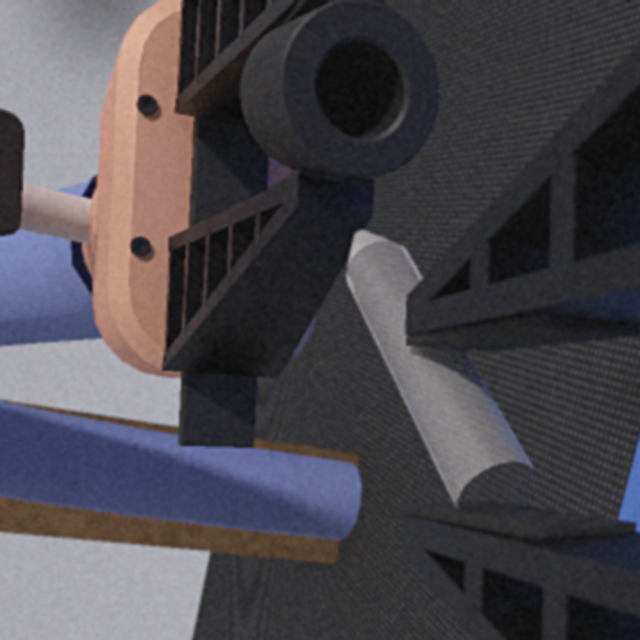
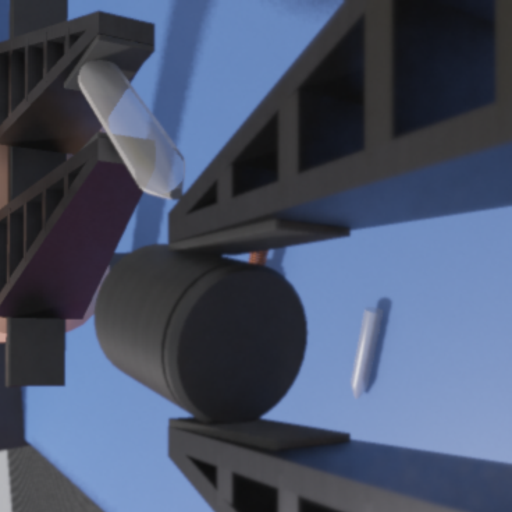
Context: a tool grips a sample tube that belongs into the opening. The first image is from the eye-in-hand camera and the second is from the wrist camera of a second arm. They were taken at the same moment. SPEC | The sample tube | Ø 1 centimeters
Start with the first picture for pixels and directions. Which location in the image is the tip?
(361, 237)
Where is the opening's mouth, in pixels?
(363, 90)
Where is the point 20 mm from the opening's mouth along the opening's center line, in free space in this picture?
(412, 81)
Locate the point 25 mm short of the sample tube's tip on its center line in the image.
(414, 336)
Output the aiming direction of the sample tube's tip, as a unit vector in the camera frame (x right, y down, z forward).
[-0.36, -0.67, 0.65]
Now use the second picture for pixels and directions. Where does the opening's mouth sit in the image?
(158, 312)
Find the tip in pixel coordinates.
(176, 194)
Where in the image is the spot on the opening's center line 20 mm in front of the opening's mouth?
(113, 294)
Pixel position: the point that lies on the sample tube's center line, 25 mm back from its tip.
(136, 133)
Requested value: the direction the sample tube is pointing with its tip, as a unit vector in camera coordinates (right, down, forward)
[0.37, 0.63, -0.69]
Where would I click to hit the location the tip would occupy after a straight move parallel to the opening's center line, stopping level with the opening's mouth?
(180, 194)
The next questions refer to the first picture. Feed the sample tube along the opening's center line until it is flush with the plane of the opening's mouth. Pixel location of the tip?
(358, 236)
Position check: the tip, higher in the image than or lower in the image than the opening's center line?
Lower
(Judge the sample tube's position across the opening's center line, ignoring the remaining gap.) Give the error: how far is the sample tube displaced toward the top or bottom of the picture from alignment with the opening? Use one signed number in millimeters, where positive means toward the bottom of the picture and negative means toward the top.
+21.4 mm
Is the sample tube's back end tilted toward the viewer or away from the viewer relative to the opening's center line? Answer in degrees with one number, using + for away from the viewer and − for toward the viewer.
0
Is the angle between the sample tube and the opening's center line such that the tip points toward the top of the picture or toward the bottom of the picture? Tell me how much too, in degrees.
27° up
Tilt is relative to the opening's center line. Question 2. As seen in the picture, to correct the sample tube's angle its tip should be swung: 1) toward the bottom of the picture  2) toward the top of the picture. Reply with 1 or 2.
1
